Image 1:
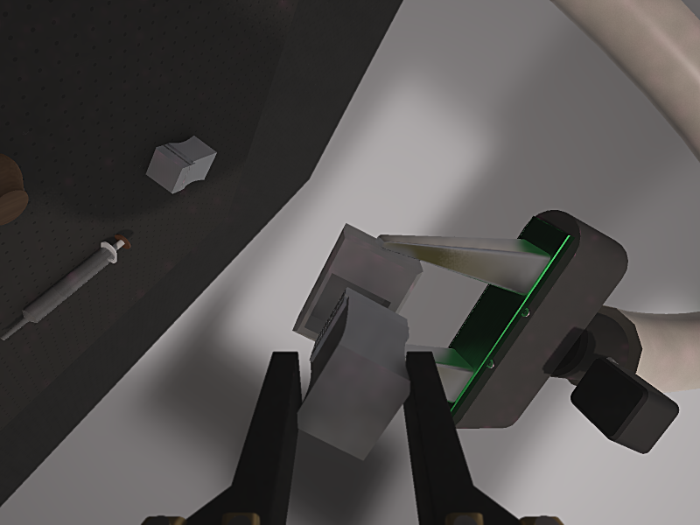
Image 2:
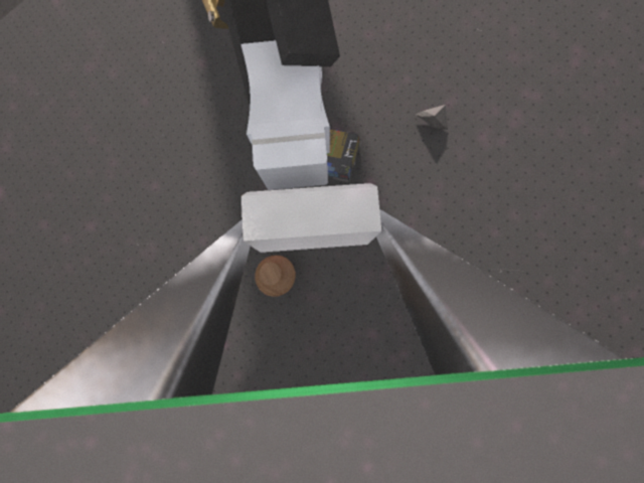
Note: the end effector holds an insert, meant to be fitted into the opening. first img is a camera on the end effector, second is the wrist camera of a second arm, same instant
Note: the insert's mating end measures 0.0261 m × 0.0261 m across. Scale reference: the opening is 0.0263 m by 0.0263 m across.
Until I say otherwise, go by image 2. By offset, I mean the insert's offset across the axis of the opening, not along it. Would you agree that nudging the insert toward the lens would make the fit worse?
Yes
